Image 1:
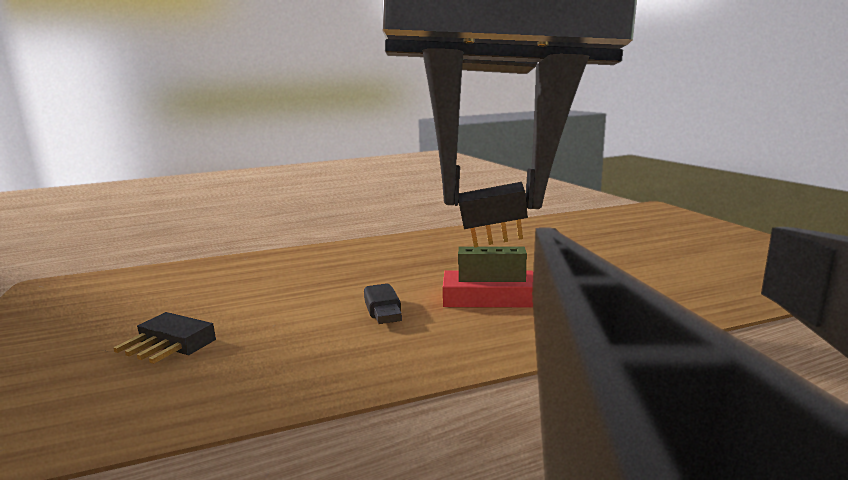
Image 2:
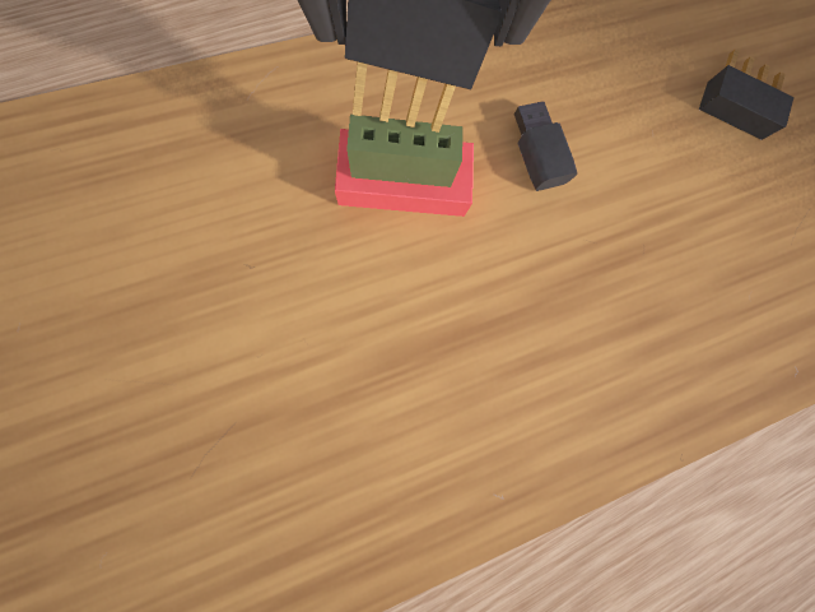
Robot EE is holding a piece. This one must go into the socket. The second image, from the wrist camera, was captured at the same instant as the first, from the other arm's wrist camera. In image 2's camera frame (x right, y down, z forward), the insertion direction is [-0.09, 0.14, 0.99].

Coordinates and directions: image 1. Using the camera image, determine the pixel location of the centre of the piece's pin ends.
(498, 242)
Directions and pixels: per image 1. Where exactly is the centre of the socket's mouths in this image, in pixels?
(491, 250)
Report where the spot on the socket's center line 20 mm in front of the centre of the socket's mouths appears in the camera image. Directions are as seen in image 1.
(492, 214)
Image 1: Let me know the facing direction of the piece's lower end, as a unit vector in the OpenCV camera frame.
[0.20, 0.79, 0.58]
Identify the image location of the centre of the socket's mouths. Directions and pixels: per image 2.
(406, 137)
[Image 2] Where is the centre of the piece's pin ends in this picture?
(397, 121)
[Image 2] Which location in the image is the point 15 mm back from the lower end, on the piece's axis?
(409, 66)
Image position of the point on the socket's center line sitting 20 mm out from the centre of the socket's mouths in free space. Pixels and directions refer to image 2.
(413, 84)
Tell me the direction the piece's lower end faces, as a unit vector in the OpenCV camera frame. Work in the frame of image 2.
[-0.25, 0.44, 0.86]
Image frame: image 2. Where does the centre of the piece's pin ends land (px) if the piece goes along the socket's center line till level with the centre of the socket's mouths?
(396, 132)
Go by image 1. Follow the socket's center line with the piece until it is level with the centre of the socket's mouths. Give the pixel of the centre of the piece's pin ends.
(498, 250)
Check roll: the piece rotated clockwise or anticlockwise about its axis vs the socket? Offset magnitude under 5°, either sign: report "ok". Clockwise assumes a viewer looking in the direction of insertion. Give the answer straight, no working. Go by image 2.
ok
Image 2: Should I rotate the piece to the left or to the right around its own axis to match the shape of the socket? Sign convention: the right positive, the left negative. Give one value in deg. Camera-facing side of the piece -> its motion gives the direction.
-4
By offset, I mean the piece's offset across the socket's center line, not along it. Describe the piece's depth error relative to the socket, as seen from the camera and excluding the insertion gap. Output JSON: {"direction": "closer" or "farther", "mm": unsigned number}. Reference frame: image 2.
{"direction": "farther", "mm": 1.2}
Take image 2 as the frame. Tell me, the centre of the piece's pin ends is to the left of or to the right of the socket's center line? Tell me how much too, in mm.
3.4 mm left
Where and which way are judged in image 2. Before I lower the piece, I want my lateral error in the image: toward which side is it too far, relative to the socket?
The left.
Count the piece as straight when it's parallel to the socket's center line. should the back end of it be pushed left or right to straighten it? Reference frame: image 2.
left
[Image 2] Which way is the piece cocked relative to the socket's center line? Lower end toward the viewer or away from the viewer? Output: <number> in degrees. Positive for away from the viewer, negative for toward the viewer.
-19
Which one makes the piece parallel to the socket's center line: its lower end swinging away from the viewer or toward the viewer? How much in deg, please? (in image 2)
19° away
